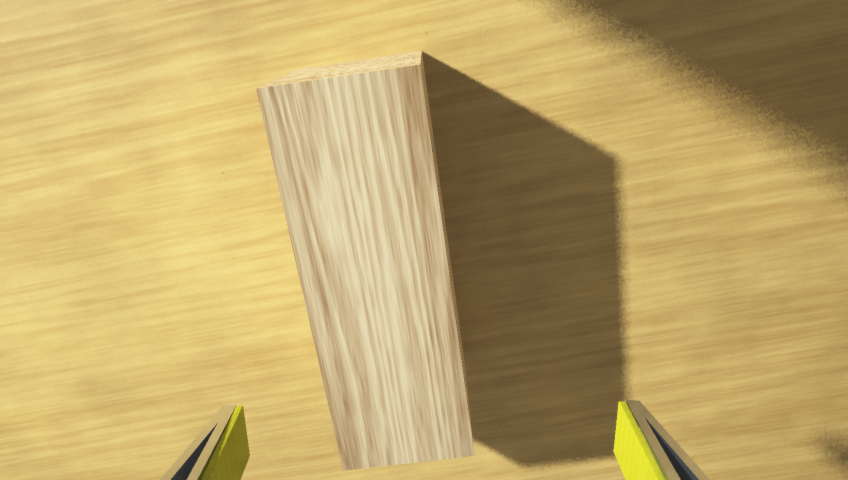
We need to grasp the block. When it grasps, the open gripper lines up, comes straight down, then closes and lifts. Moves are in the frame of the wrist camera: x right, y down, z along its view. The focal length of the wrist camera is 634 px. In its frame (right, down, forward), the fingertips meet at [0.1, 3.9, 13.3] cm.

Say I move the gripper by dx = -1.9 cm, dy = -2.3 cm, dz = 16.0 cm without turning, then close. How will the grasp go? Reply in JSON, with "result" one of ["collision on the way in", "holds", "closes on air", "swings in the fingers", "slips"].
{"result": "holds"}

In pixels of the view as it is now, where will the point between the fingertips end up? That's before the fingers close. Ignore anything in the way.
[386, 276]

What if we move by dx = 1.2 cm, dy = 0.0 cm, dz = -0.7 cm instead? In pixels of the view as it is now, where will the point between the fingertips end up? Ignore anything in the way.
[491, 439]

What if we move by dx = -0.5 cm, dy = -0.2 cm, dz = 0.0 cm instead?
[407, 417]
